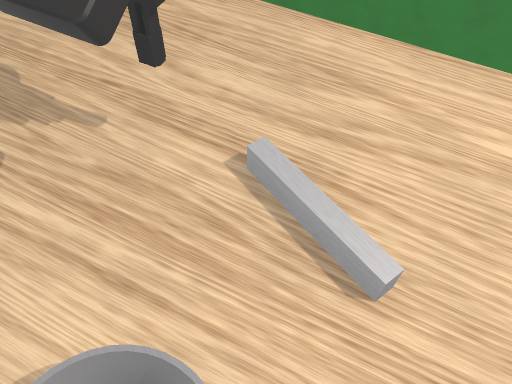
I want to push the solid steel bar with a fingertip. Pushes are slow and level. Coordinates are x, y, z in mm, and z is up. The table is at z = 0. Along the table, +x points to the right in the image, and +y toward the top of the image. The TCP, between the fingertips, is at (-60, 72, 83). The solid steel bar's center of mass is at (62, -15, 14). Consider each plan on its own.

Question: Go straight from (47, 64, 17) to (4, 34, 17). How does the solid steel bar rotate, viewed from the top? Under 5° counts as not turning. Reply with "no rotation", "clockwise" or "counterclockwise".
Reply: counterclockwise

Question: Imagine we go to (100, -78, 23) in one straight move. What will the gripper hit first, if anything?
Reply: The solid steel bar

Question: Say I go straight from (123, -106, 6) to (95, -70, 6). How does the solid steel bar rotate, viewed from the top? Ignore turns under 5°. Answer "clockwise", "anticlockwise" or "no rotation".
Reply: no rotation

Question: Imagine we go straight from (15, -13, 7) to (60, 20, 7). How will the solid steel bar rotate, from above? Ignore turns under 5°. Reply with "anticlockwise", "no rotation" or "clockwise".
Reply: clockwise

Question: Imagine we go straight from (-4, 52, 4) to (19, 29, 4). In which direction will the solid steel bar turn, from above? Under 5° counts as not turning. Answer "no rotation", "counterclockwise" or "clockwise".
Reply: no rotation

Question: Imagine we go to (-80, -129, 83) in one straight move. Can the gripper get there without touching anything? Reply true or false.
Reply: true

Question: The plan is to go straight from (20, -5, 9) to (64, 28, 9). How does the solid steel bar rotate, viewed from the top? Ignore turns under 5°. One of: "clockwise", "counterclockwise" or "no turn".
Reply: clockwise

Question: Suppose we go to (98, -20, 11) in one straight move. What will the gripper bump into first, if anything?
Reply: The solid steel bar
